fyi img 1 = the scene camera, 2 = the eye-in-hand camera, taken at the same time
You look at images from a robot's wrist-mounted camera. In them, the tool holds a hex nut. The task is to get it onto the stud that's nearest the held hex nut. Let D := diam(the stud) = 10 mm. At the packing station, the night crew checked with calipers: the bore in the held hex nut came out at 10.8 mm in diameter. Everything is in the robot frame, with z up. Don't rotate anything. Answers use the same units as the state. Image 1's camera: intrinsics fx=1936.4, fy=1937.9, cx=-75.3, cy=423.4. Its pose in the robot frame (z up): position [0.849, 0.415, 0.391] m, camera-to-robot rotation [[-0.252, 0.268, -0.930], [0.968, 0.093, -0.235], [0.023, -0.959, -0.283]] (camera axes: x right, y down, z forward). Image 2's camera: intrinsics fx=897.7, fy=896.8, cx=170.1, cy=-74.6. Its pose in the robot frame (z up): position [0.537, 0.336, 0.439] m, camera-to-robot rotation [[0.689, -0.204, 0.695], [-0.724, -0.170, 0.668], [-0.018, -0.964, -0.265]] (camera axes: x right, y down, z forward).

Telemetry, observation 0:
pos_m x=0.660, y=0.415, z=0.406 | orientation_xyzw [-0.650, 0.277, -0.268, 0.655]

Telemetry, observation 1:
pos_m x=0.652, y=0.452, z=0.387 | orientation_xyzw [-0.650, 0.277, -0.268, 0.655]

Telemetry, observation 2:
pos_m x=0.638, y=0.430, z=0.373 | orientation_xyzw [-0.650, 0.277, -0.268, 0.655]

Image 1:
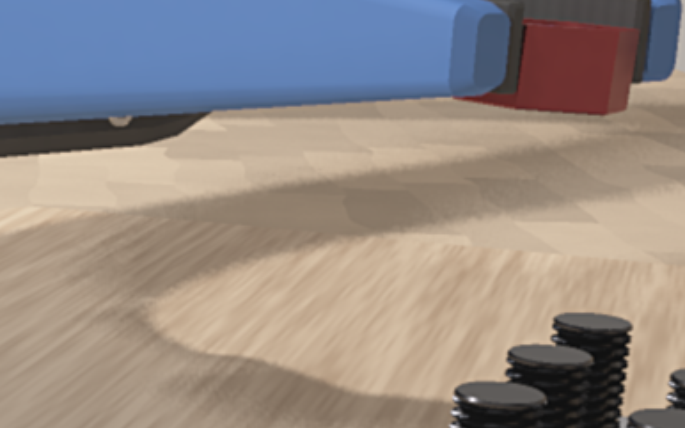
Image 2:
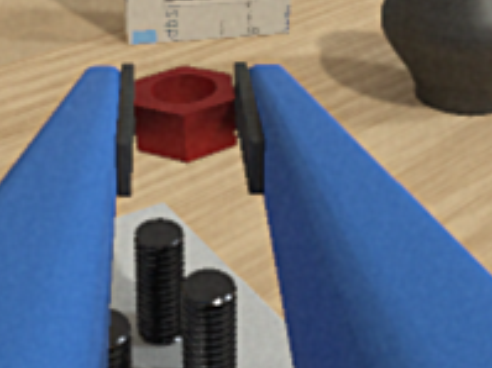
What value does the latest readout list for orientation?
[-0.650, 0.277, -0.268, 0.655]

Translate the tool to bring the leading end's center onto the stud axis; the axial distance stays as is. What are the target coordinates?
x=0.642, y=0.429, z=0.373
